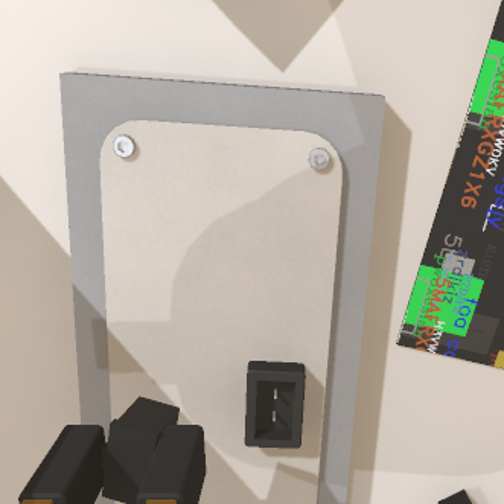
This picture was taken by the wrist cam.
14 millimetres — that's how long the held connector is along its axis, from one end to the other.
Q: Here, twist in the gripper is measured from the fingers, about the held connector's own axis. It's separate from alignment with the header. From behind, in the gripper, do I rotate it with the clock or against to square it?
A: against
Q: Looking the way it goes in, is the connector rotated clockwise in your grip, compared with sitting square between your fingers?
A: Yes
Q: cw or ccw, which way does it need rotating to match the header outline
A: ccw
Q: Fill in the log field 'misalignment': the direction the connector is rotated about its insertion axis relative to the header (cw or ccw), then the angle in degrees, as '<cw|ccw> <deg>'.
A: cw 9
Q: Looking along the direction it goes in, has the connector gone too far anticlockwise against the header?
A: No
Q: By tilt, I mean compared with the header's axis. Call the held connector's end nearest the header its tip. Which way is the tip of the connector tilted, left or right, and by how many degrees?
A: Right, 12 degrees
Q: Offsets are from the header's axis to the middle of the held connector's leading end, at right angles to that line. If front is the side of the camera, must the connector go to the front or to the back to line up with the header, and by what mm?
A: To the back, 4.0 mm.
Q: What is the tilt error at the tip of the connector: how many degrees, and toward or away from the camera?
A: 3° toward the camera
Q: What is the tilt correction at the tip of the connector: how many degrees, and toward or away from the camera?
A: 3° away from the camera
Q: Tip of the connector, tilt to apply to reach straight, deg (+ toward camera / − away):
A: -3°
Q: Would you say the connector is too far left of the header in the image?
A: Yes
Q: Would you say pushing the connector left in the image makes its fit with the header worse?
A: Yes
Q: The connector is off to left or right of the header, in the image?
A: Left
